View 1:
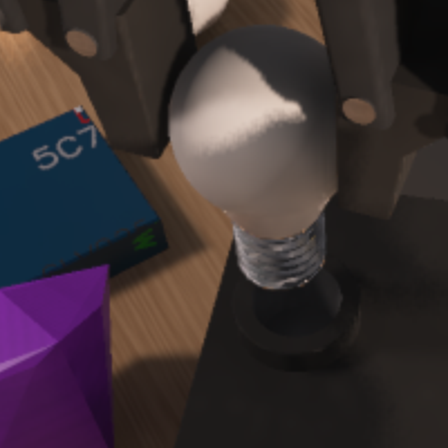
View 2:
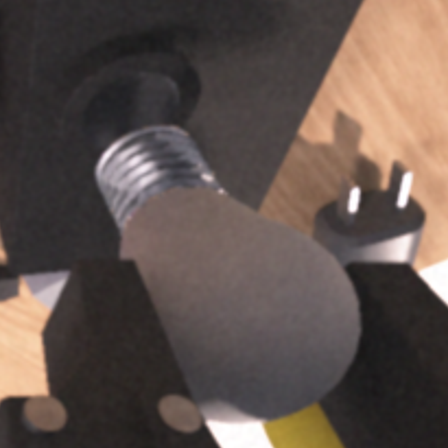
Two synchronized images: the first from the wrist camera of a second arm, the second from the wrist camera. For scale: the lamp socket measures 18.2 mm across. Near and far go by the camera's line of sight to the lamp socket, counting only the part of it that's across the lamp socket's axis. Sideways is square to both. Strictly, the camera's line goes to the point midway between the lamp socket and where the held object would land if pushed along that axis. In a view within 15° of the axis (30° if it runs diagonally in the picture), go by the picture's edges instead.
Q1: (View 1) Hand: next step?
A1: Move the gripped light bulb 1.8 mm to the right and 0.7 mm toward the viewer. Then push it straight in.
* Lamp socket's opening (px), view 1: (296, 298)
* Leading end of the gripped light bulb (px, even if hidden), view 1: (282, 255)
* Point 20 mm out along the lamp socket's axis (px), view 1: (290, 239)
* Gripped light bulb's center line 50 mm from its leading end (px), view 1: (259, 60)
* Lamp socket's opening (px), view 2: (129, 112)
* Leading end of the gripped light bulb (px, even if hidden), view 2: (142, 160)
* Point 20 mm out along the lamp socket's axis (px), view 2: (164, 180)
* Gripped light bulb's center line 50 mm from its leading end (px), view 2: (265, 400)
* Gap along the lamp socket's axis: 14.3 mm
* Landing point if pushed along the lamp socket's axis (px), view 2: (119, 113)
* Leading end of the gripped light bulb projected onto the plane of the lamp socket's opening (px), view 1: (287, 296)

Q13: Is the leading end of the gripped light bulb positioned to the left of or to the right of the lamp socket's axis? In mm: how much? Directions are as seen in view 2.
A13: Left, 1.6 mm
